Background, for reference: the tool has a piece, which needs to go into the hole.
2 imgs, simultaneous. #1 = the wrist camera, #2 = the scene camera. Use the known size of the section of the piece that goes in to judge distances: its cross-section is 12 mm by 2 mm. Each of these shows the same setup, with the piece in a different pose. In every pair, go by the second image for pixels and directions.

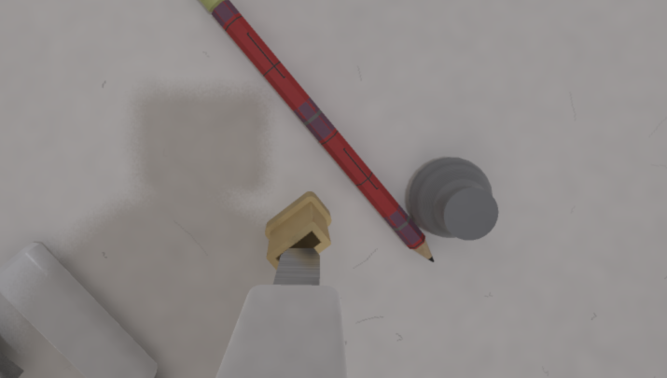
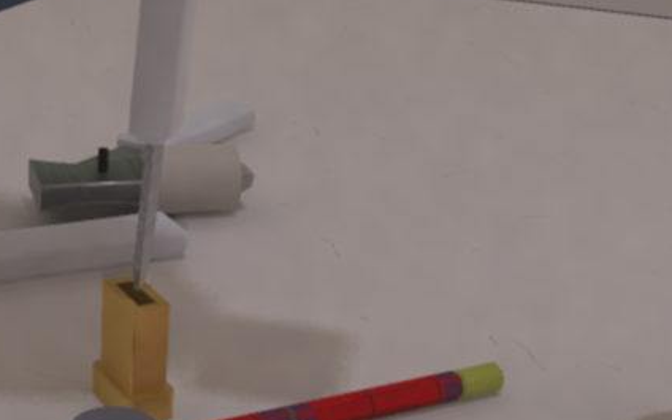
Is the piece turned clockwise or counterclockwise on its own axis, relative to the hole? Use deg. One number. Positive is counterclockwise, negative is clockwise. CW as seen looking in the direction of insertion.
-38

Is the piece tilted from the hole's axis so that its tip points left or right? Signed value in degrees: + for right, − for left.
-4

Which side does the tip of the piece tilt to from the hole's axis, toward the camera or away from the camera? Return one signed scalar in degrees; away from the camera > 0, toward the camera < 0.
-3
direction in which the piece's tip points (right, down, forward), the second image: [-0.09, 0.88, 0.46]

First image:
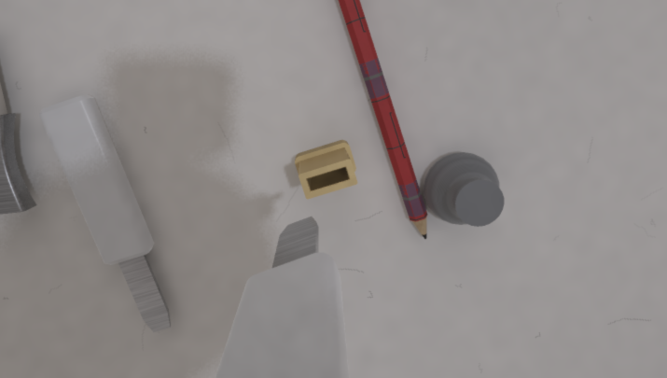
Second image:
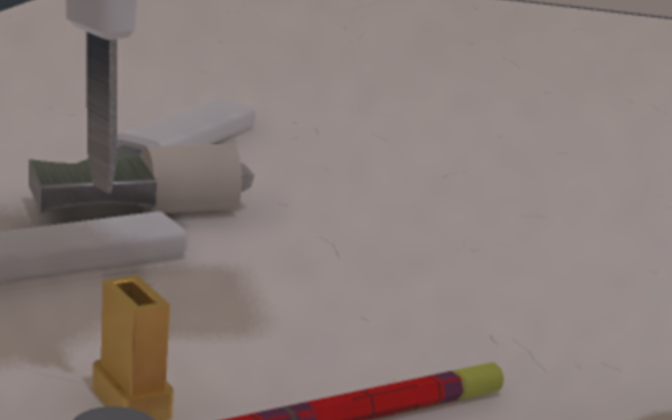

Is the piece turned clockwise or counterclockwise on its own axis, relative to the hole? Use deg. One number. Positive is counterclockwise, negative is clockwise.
4

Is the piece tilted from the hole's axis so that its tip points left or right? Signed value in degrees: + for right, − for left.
1

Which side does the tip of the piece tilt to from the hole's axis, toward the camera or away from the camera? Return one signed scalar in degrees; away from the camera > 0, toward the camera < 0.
-2
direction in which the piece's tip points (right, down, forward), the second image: [-0.01, 0.88, 0.48]

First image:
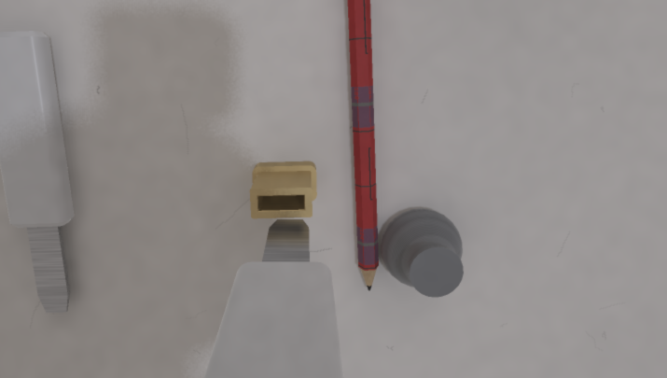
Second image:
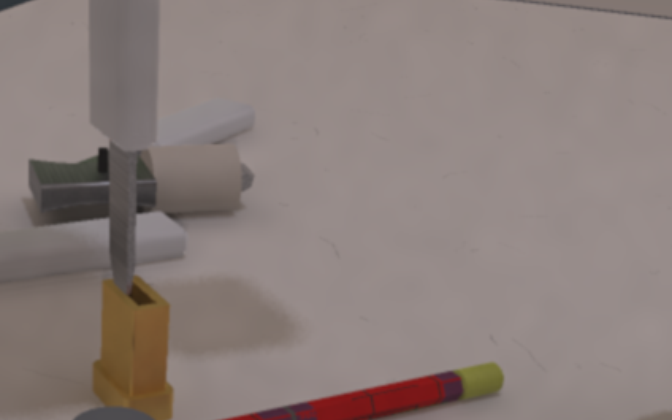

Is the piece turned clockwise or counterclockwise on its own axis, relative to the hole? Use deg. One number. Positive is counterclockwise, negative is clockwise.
-2

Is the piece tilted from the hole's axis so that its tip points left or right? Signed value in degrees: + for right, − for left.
1

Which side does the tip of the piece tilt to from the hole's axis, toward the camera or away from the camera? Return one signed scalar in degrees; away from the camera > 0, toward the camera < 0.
1
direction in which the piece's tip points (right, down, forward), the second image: [-0.01, 0.86, 0.52]

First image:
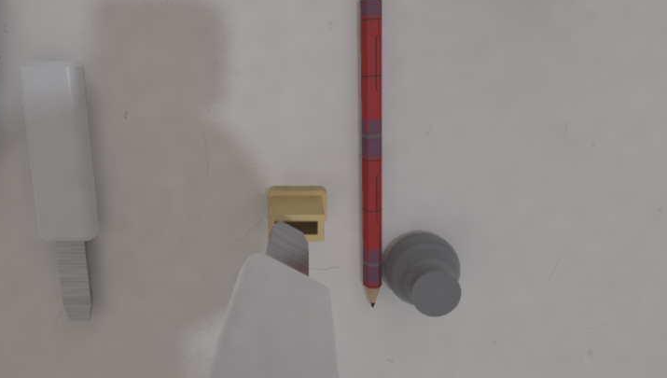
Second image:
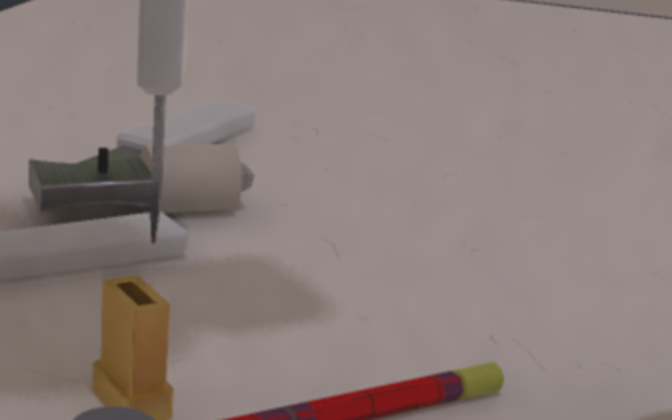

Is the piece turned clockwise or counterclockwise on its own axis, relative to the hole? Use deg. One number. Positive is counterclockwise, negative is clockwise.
-29

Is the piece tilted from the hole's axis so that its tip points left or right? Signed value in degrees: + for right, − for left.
0

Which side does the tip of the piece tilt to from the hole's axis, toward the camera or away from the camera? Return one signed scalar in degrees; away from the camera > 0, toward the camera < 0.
0
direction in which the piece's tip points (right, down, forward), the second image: [-0.03, 0.86, 0.51]

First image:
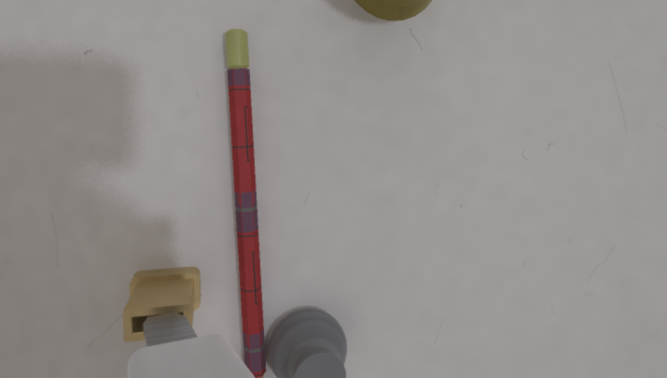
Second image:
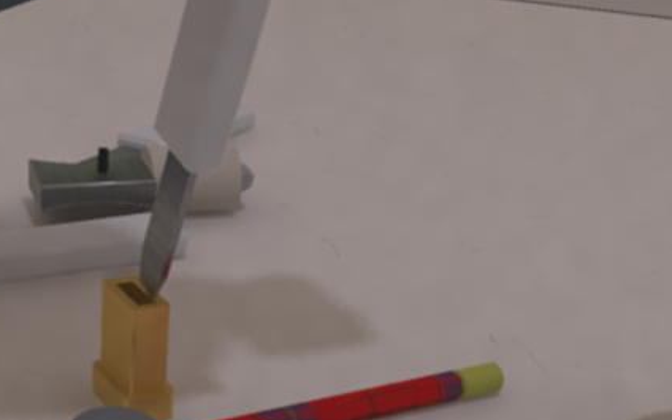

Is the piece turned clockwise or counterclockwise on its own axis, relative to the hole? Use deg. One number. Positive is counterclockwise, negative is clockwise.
0

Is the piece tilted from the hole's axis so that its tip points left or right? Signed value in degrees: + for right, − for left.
-11

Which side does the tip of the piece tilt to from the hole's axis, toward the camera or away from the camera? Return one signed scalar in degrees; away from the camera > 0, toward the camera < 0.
8
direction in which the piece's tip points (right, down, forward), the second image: [-0.22, 0.76, 0.61]

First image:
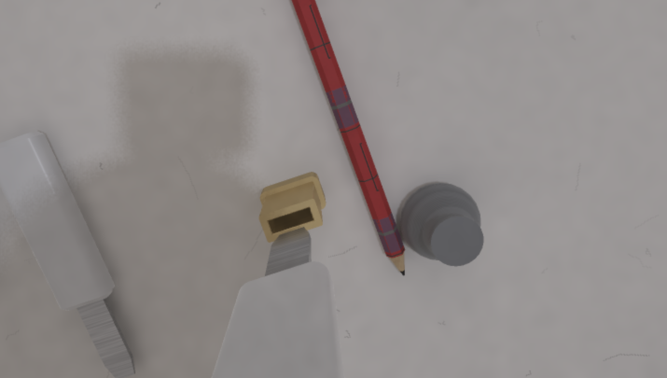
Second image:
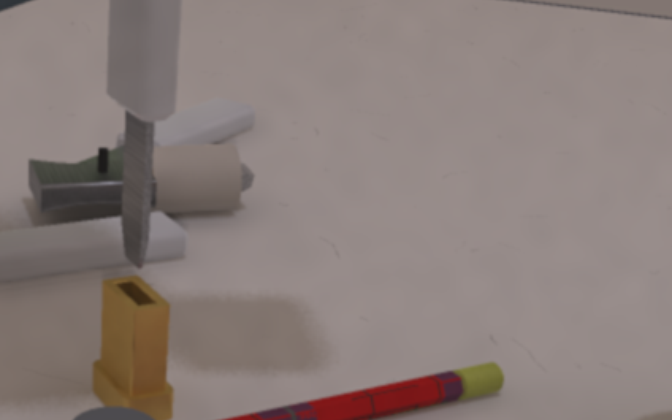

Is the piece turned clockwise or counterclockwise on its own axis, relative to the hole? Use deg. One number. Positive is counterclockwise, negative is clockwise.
0

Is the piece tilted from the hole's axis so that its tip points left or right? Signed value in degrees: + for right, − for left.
-1

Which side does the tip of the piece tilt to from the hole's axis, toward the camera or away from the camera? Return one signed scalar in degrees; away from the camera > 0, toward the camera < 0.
0
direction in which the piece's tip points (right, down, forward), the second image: [-0.04, 0.86, 0.50]
